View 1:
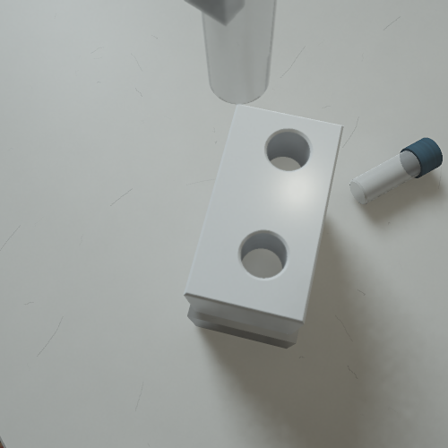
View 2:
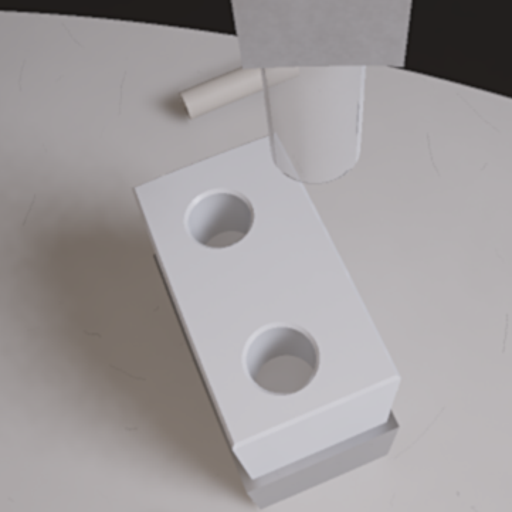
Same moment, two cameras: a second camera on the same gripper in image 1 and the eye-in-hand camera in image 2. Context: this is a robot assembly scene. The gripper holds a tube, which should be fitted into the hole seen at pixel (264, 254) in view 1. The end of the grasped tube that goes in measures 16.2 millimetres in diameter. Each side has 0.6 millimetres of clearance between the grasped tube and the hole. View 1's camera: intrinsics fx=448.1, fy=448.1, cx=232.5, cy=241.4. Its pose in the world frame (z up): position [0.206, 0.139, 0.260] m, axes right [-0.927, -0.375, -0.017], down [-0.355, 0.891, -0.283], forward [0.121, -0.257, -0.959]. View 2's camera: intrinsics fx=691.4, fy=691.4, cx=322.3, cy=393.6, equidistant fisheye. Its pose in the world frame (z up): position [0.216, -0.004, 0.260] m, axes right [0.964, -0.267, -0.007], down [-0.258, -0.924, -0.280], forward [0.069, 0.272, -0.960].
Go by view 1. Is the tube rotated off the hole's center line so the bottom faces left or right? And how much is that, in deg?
0 degrees
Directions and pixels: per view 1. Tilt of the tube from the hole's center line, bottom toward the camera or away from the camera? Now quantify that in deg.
0 degrees
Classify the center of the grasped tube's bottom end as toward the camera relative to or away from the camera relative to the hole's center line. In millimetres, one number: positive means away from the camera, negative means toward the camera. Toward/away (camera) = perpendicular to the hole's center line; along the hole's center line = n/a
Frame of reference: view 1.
32.2
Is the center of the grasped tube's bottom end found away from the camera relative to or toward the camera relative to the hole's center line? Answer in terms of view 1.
away
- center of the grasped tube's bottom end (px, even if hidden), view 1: (239, 80)
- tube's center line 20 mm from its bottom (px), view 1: (238, 24)
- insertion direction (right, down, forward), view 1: [0.02, 0.28, 0.96]
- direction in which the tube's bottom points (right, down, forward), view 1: [0.02, 0.28, 0.96]
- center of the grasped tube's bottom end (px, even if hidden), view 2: (315, 150)
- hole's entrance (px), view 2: (218, 217)
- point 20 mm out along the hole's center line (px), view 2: (207, 176)
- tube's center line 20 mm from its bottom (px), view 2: (313, 77)
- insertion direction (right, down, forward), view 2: [0.01, 0.28, 0.96]
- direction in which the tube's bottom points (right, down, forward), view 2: [0.01, 0.28, 0.96]
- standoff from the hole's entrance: 57.9 mm
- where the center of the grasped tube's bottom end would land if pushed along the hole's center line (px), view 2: (319, 285)
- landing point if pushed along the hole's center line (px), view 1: (239, 173)
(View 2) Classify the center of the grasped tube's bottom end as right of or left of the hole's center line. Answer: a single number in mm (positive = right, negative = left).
23.0
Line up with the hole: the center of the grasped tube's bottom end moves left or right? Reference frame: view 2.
left
